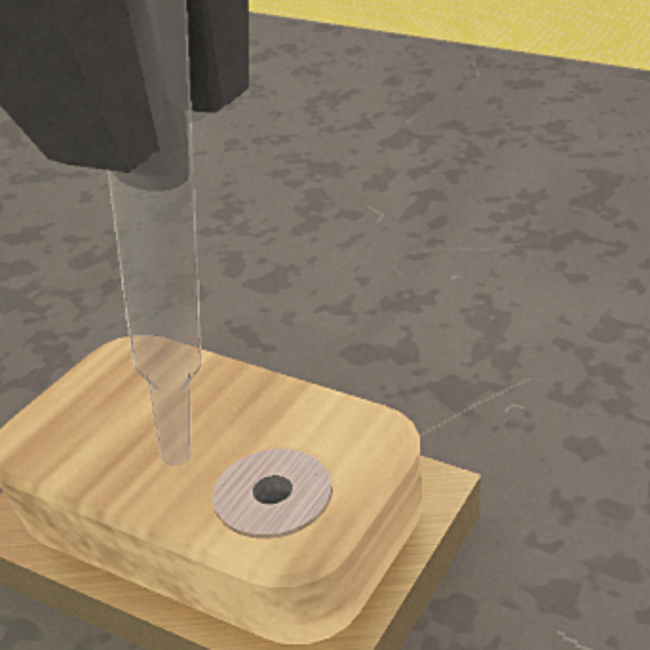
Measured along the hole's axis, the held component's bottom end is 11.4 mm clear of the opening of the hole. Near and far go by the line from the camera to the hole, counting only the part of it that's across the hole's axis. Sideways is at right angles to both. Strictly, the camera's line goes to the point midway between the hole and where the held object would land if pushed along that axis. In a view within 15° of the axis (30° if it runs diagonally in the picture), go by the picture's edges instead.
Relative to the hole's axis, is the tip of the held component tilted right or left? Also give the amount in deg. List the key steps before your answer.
Tip at (175, 454)
50 mm back along its center line: (147, 128)
If it were straight, that would be at (48, 112)
The difference has a component of 90.7 px right
At about 9.8 px/mm, that's 90.7 / 9.8 = 9.3 mm
Its top leans asin(9.3 / 50) = 11° that way, so its tip points left
Answer: left, 11°
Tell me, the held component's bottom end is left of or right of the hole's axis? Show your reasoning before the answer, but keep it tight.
Tip at (175, 454), hole at (272, 489)
Gap along the axis ≈ 11.4 mm
Pushed straight in, it lands at (193, 504)
Its miss has a component of 79.6 px left
Scale that way ≈ 6.14 px/mm
Offset = 79.6 / 6.14 = 13.0 mm
Answer: left
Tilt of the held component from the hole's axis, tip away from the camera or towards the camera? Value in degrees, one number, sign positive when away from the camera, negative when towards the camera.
6
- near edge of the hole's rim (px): (277, 503)
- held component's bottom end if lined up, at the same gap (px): (259, 439)
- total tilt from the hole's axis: 12°
